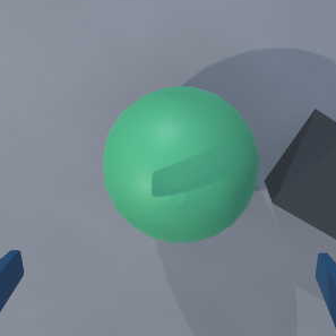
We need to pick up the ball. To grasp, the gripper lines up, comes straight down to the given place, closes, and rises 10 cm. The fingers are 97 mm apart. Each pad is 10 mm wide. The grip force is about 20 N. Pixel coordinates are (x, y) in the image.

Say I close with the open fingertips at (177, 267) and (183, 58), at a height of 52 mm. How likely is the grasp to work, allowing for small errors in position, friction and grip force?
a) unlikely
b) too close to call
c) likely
b
